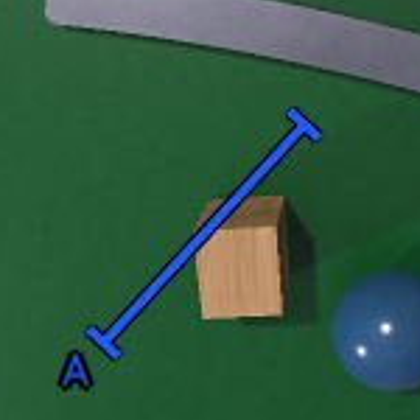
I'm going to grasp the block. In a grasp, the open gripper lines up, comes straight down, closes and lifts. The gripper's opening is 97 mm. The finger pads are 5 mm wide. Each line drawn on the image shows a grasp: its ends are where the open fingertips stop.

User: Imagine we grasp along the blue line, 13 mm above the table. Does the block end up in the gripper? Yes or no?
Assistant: No
